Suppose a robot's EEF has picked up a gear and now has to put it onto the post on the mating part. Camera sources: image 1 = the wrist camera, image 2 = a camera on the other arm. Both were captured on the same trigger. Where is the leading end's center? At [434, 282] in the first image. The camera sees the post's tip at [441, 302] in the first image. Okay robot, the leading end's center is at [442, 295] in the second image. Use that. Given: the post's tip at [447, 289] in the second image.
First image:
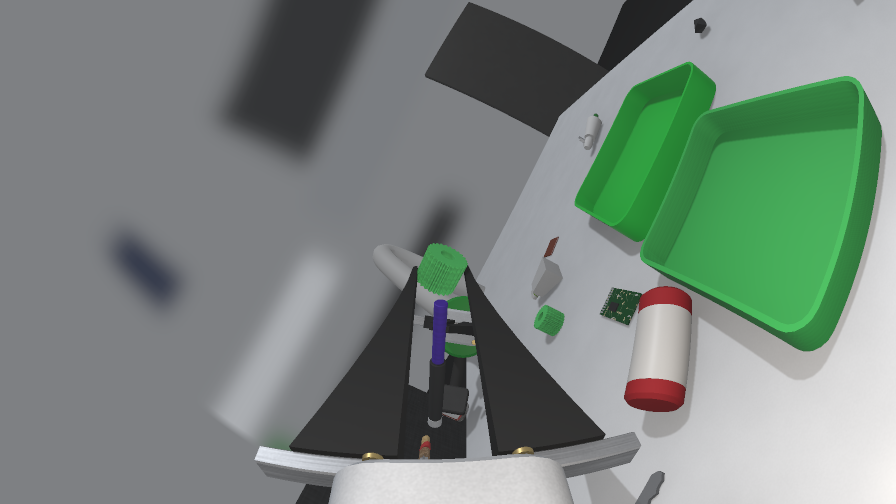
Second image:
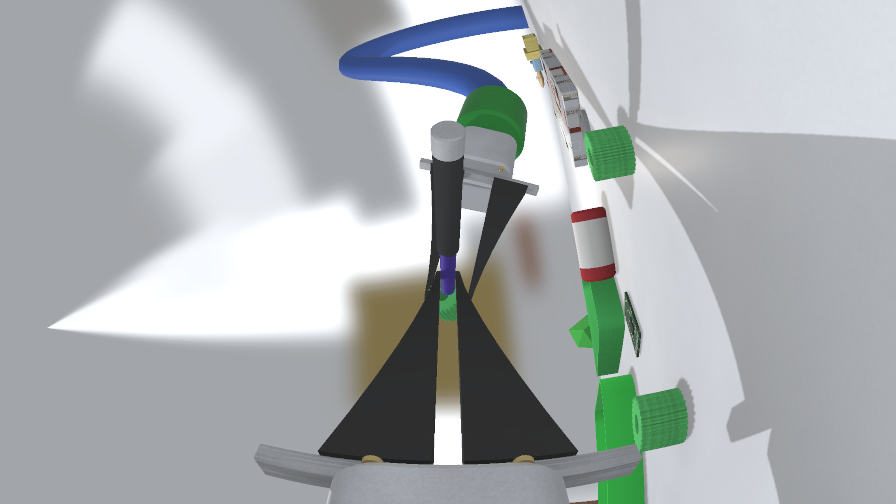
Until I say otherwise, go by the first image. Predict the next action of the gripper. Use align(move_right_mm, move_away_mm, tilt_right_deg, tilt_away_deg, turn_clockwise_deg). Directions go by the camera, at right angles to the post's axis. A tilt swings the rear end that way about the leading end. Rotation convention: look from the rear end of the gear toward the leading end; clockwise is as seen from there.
align(4.1, 1.8, -21, 2, 0)
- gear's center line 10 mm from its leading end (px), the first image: [441, 267]
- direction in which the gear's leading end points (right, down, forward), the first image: [-0.41, 0.82, 0.41]
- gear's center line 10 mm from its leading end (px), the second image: [447, 301]
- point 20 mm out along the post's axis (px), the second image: [447, 302]
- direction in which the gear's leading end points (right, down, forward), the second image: [-0.36, -0.52, -0.78]
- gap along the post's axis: 14.2 mm
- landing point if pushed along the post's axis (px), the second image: [441, 285]
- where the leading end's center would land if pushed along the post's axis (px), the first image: [433, 303]
